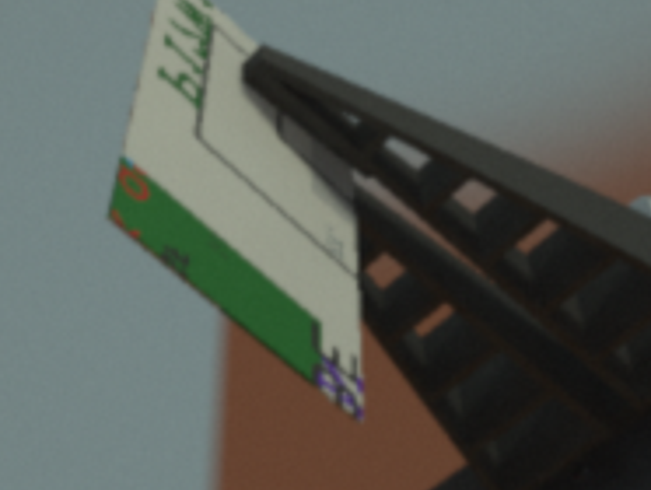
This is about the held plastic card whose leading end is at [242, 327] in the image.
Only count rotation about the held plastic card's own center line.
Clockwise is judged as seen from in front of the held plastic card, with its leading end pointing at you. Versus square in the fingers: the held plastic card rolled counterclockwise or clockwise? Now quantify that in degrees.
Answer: 5° clockwise
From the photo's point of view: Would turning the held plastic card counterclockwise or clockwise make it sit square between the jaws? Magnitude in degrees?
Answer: 5° counterclockwise
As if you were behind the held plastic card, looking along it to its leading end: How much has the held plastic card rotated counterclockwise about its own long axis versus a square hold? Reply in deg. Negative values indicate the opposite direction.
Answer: +5
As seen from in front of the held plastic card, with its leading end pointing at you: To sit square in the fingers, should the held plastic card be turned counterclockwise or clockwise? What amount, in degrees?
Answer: 5° counterclockwise
